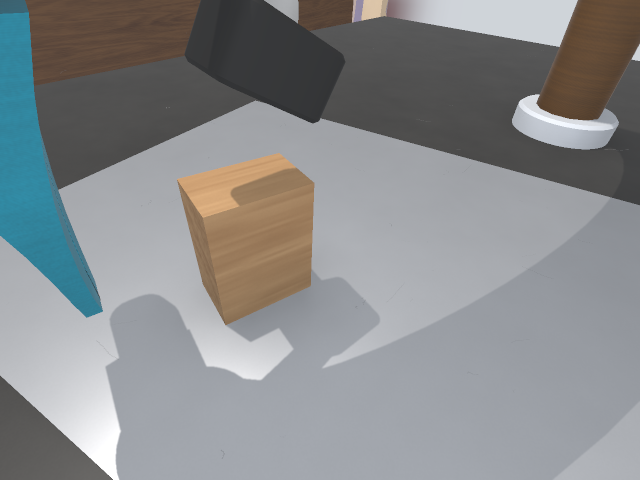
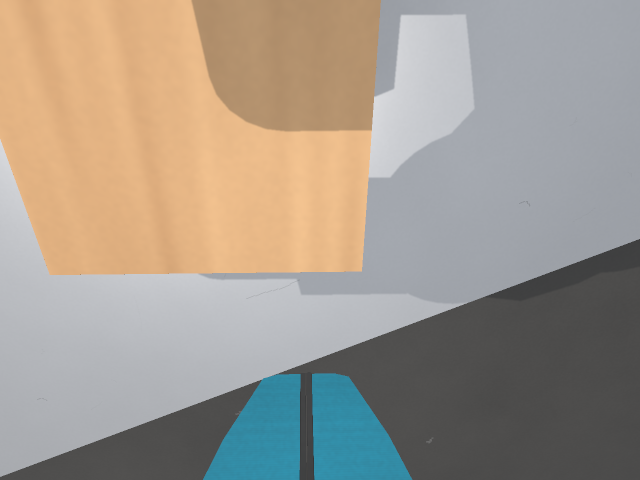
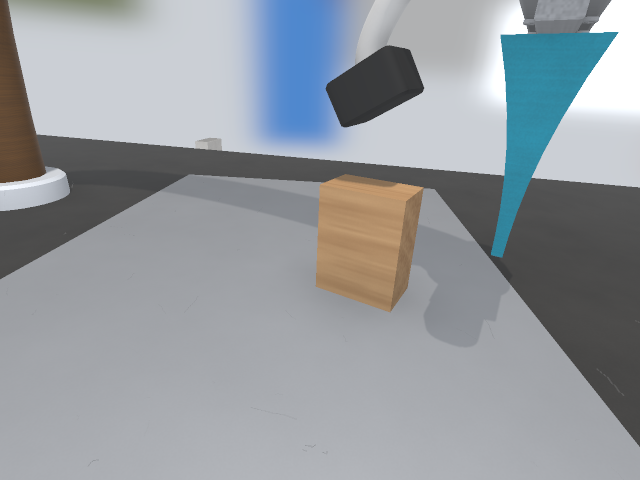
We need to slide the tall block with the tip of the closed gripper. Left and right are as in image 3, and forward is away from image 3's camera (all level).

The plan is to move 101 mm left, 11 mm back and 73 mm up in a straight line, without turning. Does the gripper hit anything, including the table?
No.
